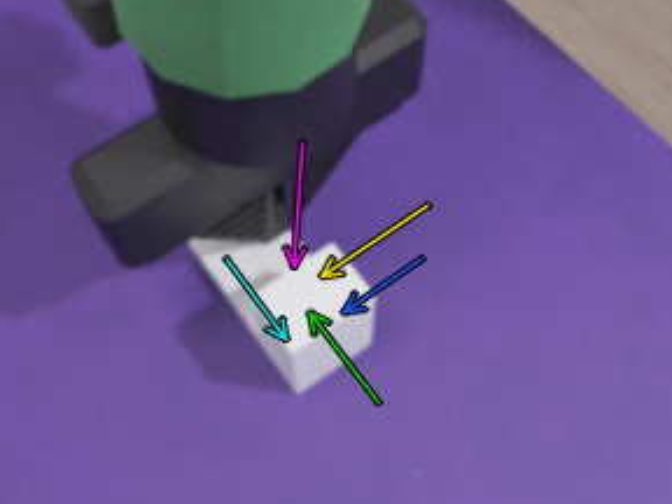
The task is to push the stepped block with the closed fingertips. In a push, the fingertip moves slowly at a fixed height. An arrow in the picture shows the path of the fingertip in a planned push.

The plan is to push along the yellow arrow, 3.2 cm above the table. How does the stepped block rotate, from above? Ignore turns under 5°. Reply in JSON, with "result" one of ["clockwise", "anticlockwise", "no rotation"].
{"result": "no rotation"}
